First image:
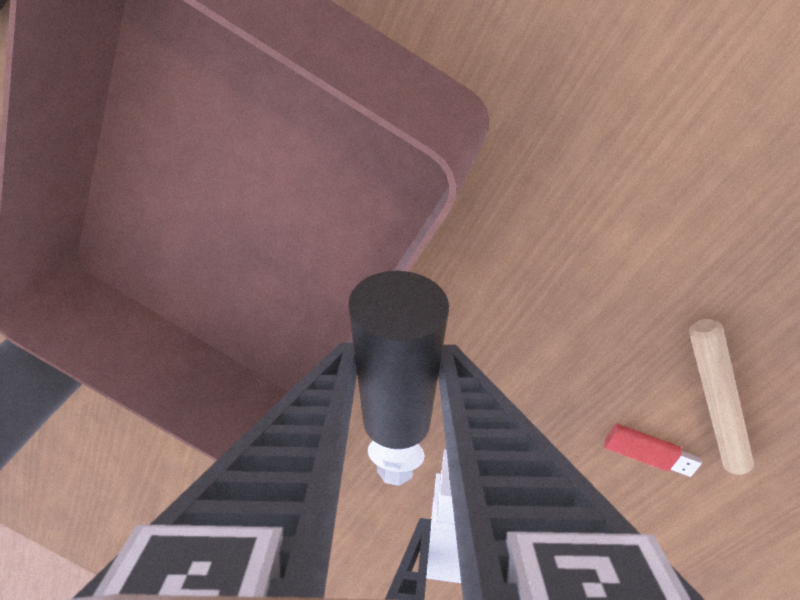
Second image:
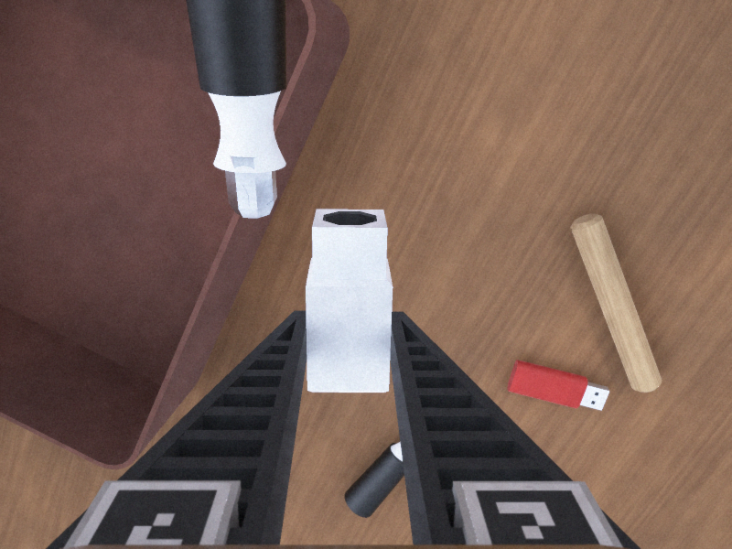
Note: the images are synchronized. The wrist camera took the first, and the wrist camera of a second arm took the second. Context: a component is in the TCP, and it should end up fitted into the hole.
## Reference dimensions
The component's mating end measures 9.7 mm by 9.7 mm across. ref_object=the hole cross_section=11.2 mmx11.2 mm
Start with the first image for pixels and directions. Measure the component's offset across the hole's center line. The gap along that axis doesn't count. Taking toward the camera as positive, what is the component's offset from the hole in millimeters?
4.4 mm
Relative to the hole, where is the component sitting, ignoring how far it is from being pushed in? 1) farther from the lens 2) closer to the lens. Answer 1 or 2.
2
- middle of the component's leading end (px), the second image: [253, 210]
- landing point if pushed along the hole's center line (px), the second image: [254, 221]
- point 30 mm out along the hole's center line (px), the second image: [351, 79]
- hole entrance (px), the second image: [349, 217]
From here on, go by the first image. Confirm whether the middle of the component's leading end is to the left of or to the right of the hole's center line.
left
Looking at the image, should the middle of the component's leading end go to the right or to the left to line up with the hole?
right
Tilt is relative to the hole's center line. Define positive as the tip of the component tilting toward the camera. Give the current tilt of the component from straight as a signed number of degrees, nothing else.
-12
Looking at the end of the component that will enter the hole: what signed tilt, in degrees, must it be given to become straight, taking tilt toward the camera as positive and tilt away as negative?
12°
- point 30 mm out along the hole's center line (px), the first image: [482, 399]
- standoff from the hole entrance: 2.5 mm
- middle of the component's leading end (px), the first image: [395, 472]
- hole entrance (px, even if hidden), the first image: [470, 475]
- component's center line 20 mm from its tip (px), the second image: [246, 120]
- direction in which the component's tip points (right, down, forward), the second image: [-0.02, 0.85, 0.53]
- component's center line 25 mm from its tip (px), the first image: [396, 425]
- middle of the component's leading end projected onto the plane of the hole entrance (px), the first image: [395, 478]
